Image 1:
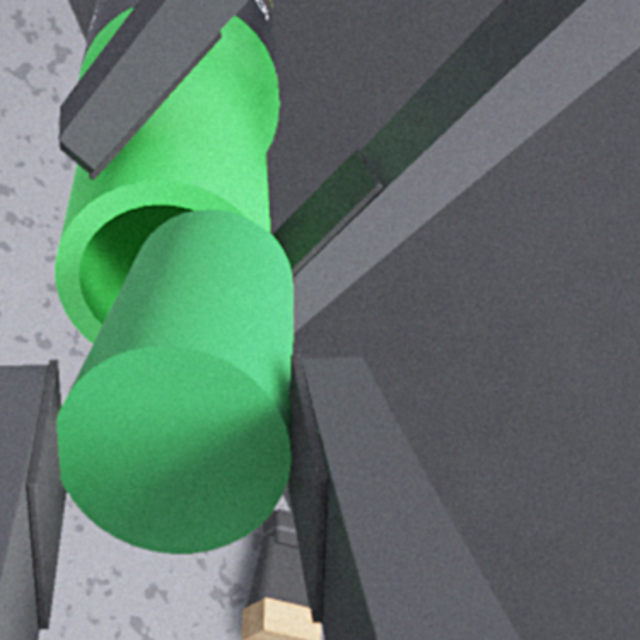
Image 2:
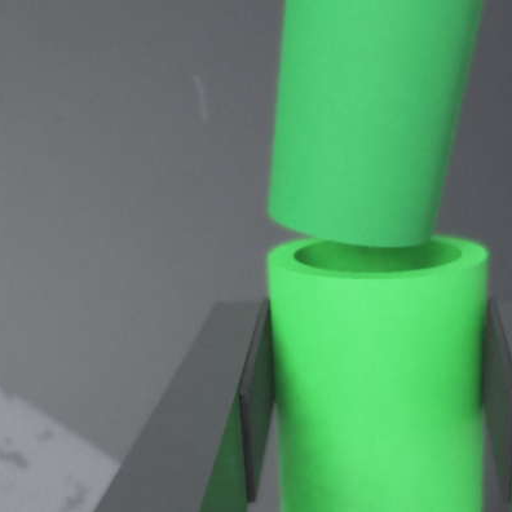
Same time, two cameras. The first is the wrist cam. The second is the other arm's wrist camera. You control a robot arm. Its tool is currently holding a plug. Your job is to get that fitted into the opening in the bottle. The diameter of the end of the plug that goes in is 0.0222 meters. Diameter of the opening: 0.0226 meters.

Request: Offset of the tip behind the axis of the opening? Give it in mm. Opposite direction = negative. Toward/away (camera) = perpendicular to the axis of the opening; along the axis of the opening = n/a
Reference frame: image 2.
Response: -6
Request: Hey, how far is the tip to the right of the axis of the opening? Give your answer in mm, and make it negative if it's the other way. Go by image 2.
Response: -3
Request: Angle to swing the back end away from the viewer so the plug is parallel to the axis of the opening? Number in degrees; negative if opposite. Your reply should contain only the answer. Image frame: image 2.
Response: 4
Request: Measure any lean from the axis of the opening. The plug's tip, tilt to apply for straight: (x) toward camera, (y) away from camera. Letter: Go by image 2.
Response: x
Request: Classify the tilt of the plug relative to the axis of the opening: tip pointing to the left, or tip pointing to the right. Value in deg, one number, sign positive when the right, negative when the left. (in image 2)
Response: -10
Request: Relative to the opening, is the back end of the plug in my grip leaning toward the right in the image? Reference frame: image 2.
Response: Yes
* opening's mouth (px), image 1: (162,279)
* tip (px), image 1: (212,286)
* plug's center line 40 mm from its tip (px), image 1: (176,433)
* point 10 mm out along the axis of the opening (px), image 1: (159,320)
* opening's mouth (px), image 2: (377,253)
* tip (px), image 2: (350,221)
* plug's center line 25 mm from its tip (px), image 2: (382,13)
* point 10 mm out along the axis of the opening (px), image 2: (376,178)
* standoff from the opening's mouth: 5 mm
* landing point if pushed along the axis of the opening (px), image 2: (351,264)
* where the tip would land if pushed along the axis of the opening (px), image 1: (212,265)
